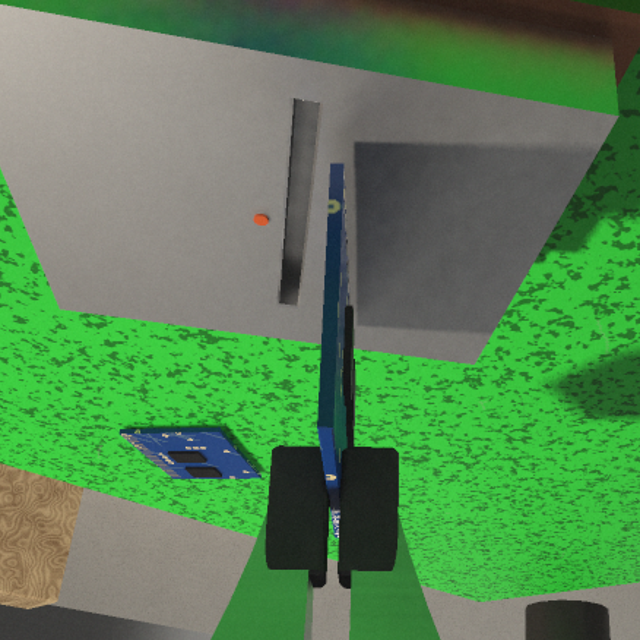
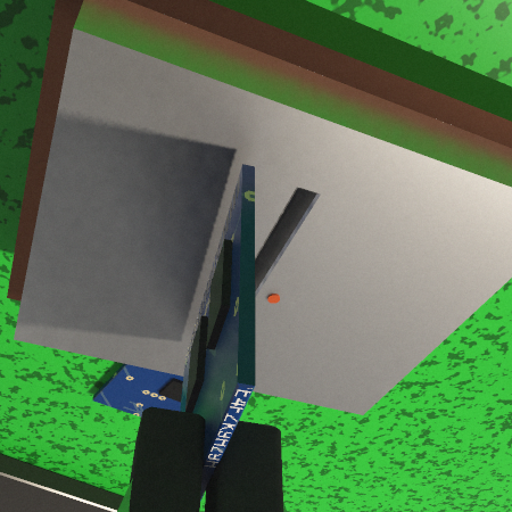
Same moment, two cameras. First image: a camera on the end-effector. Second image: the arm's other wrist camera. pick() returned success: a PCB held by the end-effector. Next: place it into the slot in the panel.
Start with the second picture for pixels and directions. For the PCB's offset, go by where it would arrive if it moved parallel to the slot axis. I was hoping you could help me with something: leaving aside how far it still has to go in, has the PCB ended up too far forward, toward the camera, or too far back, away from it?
forward
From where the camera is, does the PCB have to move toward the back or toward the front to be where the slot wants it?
back
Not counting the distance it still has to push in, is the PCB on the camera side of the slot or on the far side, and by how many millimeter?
On the camera side, 6.4 mm.
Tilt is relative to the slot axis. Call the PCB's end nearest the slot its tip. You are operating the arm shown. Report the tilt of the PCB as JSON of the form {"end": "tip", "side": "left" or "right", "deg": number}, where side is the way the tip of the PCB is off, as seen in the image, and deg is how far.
{"end": "tip", "side": "right", "deg": 2}
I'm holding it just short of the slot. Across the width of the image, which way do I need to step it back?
To the right.
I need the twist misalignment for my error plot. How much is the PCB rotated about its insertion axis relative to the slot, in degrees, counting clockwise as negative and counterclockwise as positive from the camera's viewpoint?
8°
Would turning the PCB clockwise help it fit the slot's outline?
Yes.
